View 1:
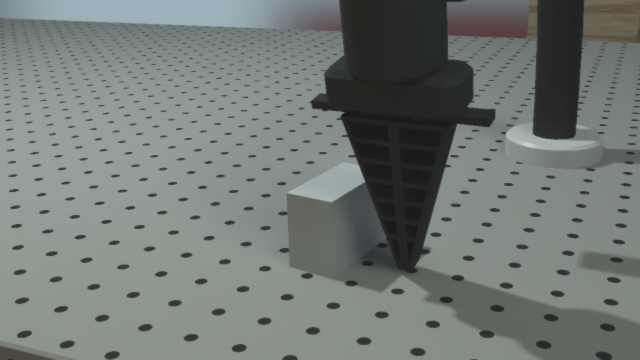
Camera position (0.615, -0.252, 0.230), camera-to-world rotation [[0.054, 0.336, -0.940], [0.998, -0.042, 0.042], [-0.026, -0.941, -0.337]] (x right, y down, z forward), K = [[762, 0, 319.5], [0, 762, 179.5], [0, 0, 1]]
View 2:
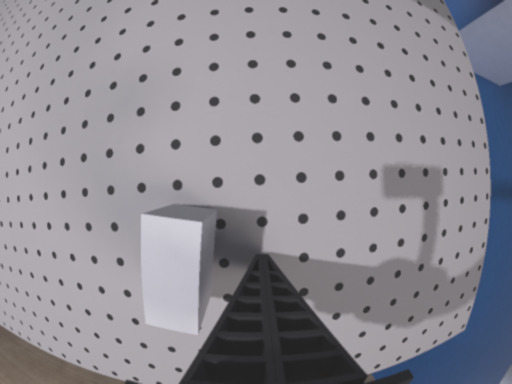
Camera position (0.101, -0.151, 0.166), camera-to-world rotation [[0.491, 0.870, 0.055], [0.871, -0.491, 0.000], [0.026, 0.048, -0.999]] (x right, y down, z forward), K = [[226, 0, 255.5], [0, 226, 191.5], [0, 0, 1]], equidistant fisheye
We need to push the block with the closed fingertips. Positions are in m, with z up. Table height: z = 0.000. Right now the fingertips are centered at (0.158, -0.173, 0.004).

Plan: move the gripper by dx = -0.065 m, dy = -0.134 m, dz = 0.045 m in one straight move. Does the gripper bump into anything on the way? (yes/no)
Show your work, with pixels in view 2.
Path of the gripper's tip: (261, 262) to (64, 279)
Height above the table: 0.004 m to 0.049 m
After 0.024 m, a finger hits the block at (197, 291).
Answer: yes
